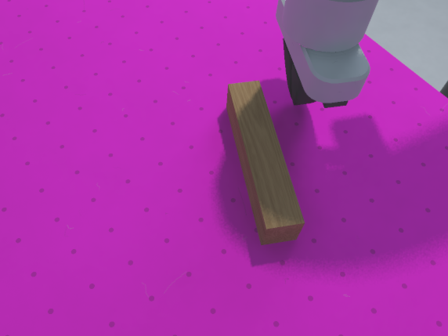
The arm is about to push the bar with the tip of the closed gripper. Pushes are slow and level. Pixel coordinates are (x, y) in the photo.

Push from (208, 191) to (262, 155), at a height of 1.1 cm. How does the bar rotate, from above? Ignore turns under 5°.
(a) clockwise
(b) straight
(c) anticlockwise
b
